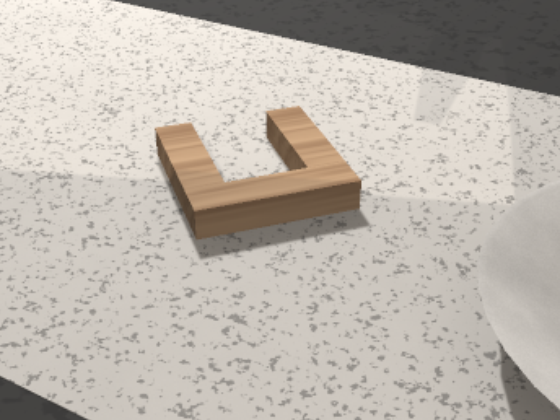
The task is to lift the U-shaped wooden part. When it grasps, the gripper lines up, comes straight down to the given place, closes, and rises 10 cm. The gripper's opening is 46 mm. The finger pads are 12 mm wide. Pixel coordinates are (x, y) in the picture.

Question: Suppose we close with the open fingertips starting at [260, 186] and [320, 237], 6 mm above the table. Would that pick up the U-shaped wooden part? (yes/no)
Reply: yes
